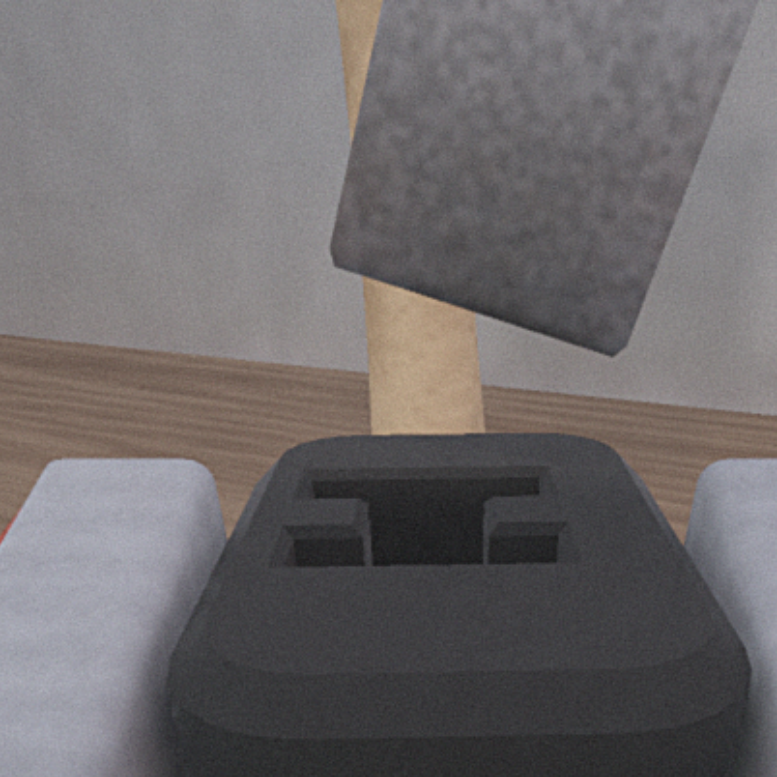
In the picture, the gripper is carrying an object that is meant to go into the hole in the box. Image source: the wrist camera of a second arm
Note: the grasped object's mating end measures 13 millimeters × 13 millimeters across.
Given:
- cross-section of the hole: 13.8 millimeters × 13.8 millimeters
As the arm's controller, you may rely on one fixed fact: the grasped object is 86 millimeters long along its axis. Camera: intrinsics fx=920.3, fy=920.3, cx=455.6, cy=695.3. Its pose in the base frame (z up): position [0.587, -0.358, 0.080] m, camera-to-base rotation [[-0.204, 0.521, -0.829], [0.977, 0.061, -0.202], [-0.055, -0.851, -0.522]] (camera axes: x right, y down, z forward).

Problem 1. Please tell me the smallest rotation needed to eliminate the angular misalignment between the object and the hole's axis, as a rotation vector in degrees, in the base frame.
[17, 5, 0]
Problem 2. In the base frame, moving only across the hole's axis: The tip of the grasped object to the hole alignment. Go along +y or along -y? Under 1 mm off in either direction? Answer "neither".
-y
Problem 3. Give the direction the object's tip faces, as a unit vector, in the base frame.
[0.09, -0.34, -0.94]
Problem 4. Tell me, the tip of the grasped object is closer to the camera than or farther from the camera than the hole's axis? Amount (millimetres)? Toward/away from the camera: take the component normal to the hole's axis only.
farther, 0.3 mm
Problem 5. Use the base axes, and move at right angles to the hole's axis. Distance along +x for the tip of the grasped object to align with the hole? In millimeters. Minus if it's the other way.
0.8
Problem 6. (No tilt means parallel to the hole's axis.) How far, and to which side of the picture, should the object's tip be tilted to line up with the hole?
17° to the right
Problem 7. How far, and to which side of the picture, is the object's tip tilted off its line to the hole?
17° to the left
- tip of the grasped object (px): (470,292)
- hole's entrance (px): (426,510)
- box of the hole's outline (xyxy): [284, 468, 564, 562]
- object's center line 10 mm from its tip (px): (541,50)
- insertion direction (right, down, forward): [0.01, 0.85, 0.52]
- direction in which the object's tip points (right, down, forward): [-0.29, 0.82, 0.48]
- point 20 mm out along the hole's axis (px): (415,59)
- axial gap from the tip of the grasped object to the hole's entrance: 10.8 mm
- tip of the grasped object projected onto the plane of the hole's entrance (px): (470,507)
